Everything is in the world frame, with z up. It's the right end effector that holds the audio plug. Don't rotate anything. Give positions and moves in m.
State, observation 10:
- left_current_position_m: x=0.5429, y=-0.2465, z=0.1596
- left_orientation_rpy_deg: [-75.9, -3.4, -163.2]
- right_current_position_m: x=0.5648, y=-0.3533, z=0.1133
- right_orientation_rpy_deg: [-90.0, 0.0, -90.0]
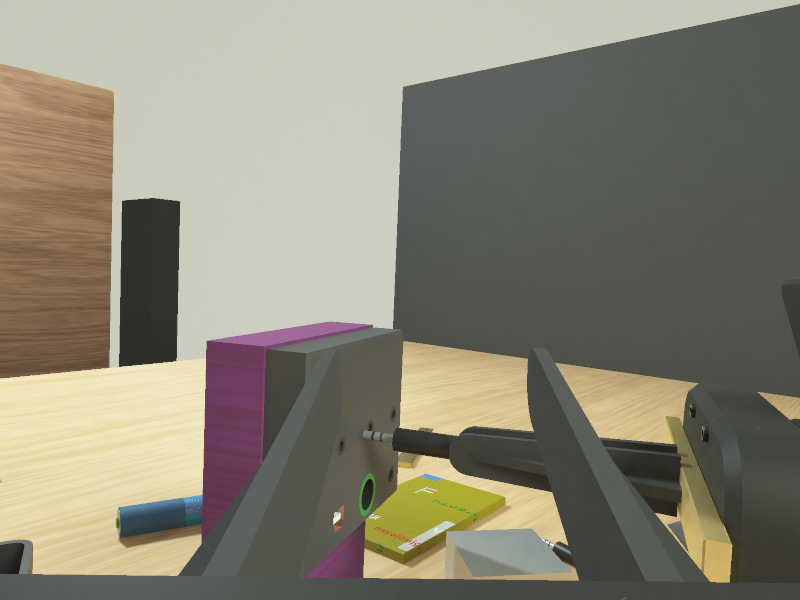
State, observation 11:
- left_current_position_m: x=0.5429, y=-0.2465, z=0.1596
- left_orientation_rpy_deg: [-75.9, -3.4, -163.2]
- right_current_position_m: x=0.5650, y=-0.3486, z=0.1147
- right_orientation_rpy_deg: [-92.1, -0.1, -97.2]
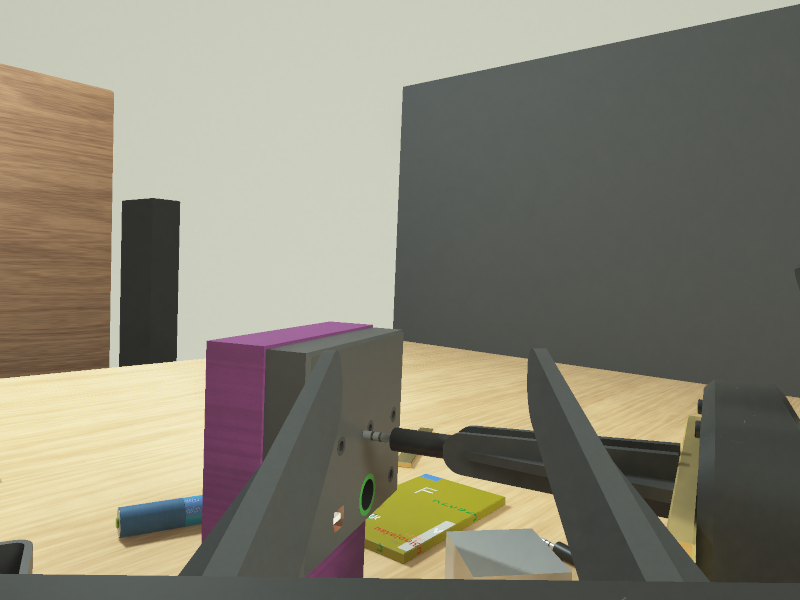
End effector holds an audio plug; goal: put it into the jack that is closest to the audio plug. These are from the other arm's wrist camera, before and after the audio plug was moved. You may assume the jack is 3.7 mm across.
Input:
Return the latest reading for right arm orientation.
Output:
[-92.1, -0.1, -97.2]
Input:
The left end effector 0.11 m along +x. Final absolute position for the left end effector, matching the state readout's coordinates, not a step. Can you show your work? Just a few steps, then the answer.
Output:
Now at x=0.5429, y=-0.2465, z=0.1596
Move by x=0.1100, y=0.0000, z=0.0000
x: 0.5429 + 0.1100 = 0.6529
y: -0.2465 + 0.0000 = -0.2465
z: 0.1596 + 0.0000 = 0.1596
Answer: x=0.6529, y=-0.2465, z=0.1596
